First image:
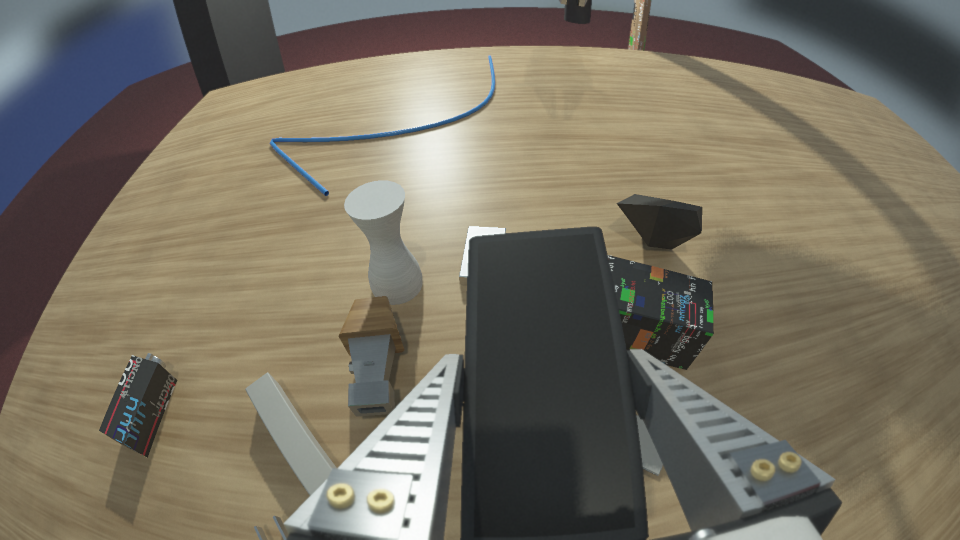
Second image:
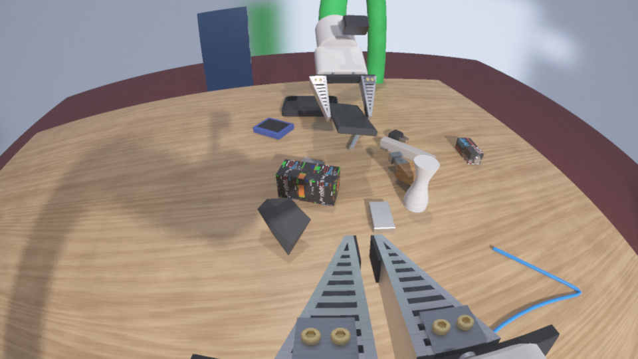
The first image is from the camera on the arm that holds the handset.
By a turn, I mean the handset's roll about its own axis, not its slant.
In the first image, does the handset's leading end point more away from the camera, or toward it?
Away
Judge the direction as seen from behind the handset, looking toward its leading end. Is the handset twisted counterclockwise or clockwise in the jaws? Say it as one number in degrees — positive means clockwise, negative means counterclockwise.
-7
